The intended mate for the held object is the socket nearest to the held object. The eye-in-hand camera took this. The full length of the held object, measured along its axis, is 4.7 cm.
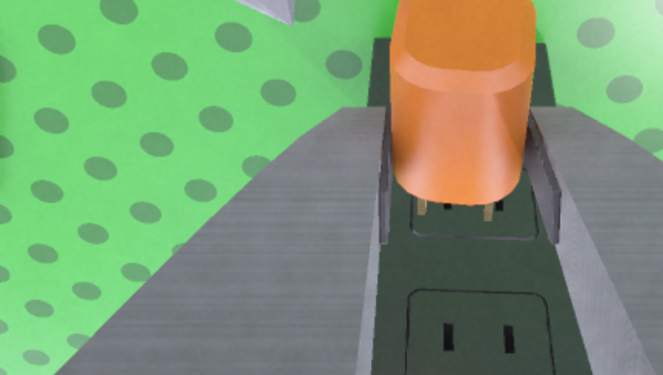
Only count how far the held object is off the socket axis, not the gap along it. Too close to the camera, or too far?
Too far.
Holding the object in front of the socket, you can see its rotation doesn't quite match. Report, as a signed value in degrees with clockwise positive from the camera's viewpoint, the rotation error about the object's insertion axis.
+5 degrees
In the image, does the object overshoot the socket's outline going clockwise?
Yes.
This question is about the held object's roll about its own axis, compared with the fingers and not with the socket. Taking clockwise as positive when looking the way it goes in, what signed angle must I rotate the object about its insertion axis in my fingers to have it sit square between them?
-7°
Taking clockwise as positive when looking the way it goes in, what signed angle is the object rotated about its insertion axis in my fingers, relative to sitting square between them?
7°
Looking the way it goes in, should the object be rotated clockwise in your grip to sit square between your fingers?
No
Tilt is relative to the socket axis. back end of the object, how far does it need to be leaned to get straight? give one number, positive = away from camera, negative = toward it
+6°
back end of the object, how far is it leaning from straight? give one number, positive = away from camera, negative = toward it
-6°
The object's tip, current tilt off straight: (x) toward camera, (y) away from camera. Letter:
y
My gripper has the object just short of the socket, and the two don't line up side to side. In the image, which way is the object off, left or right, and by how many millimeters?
Left, 7 mm
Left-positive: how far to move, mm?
-7 mm
